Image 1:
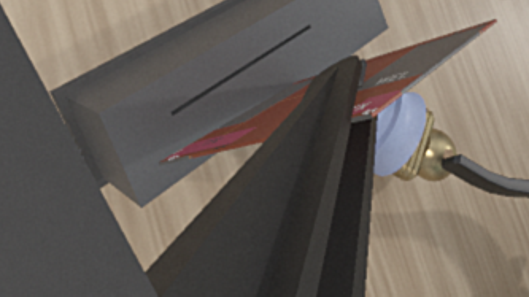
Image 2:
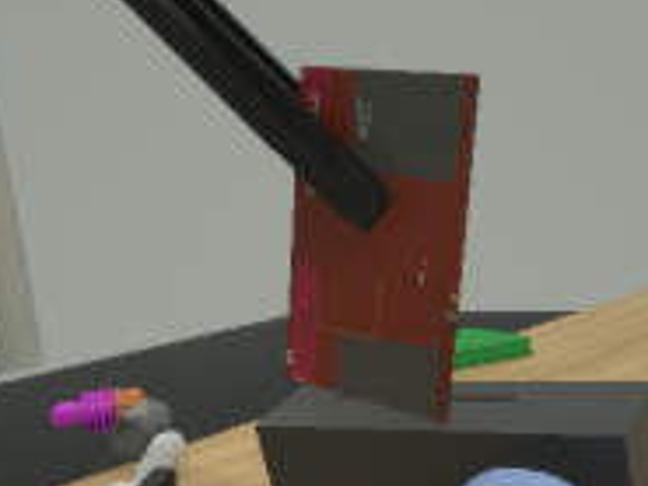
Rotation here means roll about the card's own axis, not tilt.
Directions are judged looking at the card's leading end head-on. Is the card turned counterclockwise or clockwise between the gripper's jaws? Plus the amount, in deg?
7.8° counterclockwise

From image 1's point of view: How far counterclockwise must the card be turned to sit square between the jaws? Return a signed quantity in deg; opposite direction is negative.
7.8
